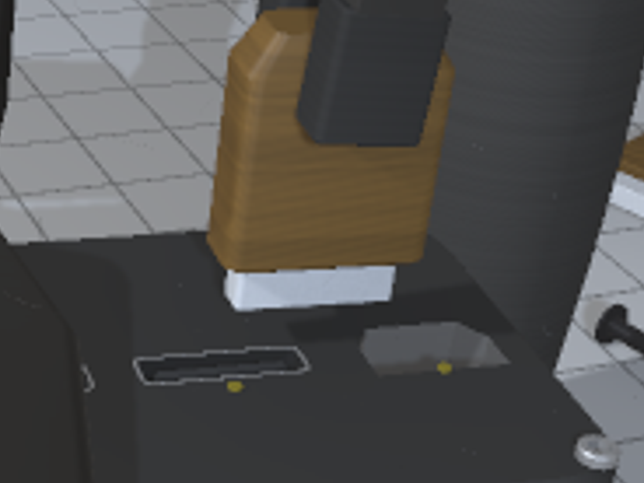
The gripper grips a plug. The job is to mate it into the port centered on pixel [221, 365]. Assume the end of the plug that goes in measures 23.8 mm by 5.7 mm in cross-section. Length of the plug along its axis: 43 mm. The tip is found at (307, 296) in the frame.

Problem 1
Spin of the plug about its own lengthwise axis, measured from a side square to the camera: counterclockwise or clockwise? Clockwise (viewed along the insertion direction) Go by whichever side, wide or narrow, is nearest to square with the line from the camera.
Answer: counterclockwise
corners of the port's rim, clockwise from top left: (134, 360), (293, 346), (308, 369), (146, 383)

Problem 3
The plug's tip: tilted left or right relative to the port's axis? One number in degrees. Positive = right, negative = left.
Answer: 0

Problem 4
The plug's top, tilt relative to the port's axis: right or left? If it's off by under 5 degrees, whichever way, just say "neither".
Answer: neither
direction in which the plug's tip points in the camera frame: [-0.07, 0.89, 0.45]
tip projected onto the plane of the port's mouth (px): (301, 337)
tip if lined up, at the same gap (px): (227, 322)

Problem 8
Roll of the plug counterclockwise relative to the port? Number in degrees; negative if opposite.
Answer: -1

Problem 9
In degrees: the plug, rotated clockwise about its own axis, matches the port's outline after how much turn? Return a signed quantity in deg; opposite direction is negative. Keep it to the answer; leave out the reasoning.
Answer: -1
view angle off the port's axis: 58 degrees

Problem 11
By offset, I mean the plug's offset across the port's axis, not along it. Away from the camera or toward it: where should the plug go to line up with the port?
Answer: Toward it

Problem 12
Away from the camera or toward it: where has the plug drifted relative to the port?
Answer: Away from it
